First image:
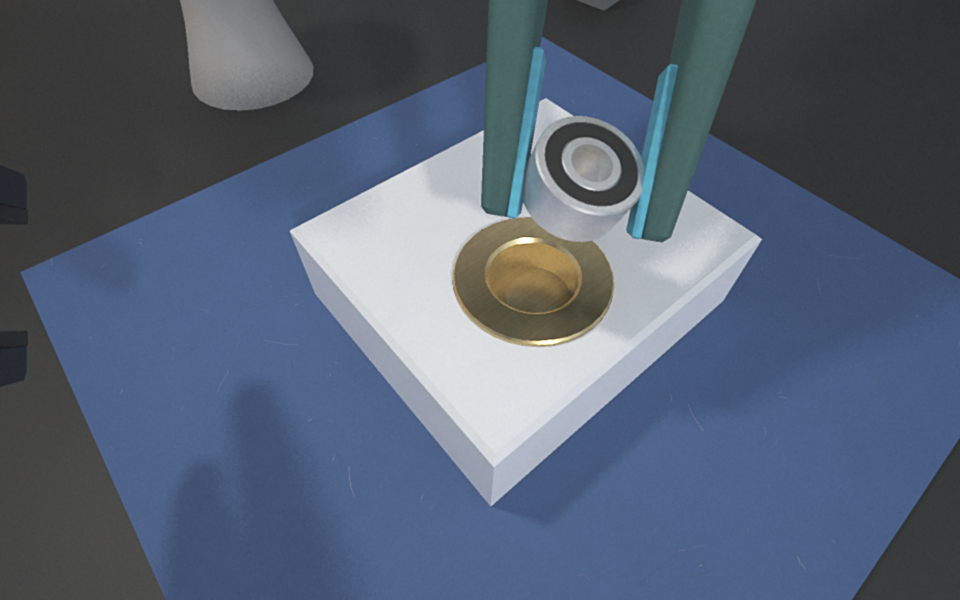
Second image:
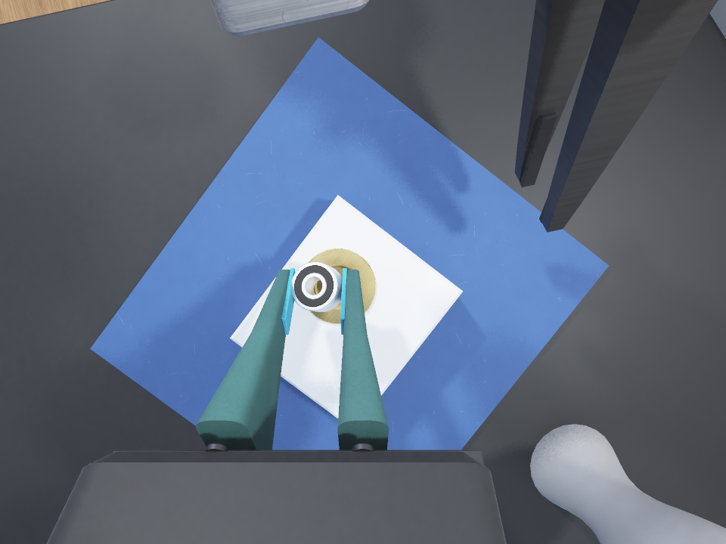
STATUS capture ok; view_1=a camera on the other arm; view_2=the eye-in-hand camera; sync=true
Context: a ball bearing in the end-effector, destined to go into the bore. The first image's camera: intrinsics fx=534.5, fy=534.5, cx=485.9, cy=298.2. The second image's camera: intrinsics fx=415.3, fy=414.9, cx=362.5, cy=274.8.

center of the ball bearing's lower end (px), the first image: [571, 193]
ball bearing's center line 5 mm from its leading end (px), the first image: [582, 177]
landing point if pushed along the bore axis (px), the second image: [327, 283]
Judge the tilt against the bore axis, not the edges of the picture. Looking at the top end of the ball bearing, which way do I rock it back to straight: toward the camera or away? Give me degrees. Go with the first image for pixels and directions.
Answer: Away from the camera, 12°
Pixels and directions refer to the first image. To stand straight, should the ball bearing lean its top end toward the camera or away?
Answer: away
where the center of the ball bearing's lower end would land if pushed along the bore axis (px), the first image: [554, 283]
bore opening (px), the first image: [533, 273]
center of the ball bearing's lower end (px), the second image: [322, 288]
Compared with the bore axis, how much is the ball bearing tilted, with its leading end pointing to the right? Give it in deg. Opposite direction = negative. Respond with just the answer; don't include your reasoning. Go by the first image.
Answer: -14
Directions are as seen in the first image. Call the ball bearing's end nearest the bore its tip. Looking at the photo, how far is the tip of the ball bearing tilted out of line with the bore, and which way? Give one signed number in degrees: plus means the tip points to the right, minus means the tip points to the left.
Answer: -14°
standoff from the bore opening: 24.9 mm
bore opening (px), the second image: [337, 286]
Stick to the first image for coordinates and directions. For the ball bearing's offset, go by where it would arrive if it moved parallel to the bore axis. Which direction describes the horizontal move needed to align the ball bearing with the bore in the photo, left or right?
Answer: Left
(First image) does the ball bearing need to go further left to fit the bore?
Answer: yes
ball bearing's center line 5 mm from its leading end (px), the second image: [317, 287]
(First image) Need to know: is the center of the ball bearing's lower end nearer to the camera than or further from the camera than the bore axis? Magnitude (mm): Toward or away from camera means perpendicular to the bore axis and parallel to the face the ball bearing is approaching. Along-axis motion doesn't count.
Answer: nearer, 1.6 mm
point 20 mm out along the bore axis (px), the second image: [334, 291]
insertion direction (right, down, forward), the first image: [-0.02, 0.59, 0.81]
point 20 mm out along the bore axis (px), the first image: [542, 204]
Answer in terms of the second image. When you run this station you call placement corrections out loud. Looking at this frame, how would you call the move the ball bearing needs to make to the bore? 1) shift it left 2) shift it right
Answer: 2
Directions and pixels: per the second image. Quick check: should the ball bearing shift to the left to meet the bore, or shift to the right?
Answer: It should shift to the right.
